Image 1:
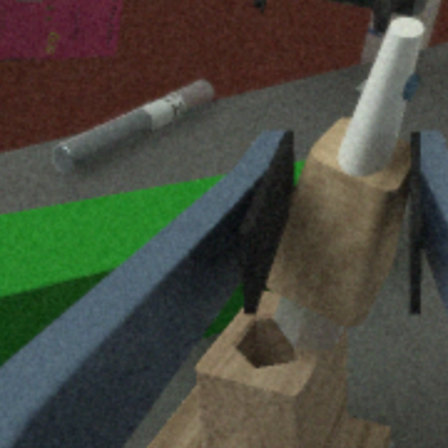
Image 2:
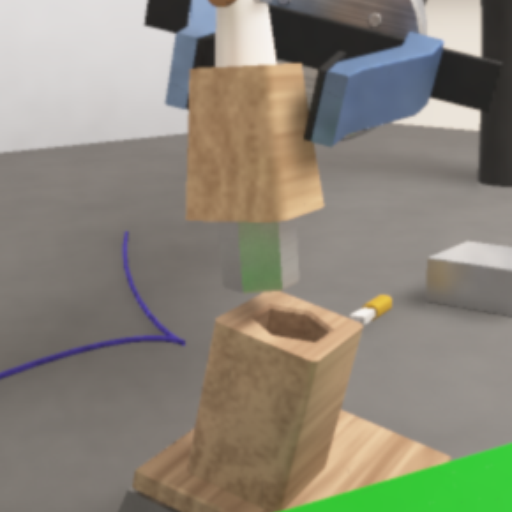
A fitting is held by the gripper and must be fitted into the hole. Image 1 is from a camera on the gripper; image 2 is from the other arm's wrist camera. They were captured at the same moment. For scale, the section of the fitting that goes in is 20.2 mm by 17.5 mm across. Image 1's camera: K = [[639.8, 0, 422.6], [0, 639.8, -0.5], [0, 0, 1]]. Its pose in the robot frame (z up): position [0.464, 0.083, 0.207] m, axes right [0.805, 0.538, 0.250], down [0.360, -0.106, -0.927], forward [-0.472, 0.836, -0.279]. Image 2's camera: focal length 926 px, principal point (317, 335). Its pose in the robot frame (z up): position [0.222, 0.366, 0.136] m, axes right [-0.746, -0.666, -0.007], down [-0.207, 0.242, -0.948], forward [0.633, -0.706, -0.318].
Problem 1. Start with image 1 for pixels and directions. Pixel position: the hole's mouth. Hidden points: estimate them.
(275, 337)
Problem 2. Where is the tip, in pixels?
(311, 322)
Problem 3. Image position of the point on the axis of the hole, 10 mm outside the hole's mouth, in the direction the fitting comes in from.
(274, 305)
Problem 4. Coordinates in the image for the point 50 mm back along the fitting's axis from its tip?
(360, 169)
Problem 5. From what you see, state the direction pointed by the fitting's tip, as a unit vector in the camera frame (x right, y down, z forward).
[-0.30, 0.90, 0.32]
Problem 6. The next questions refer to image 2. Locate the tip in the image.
(261, 285)
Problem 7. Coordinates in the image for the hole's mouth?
(292, 322)
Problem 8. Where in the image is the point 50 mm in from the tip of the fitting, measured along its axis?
(248, 88)
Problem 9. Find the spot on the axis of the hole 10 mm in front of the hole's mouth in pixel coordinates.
(300, 288)
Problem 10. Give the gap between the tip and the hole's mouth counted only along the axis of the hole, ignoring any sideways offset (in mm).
7 mm
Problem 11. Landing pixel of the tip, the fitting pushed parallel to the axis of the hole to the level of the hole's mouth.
(256, 309)
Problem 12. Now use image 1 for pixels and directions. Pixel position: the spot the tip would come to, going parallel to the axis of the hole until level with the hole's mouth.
(311, 344)
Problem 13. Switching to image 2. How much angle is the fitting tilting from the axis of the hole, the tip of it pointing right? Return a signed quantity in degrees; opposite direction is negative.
16
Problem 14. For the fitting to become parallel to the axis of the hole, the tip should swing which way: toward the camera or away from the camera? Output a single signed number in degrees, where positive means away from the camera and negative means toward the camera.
9
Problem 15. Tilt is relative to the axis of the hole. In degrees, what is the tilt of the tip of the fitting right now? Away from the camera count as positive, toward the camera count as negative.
-9°
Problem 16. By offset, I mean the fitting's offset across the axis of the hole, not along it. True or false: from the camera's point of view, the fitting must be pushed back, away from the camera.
False
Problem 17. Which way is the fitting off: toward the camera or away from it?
Away from the camera, 4 mm.
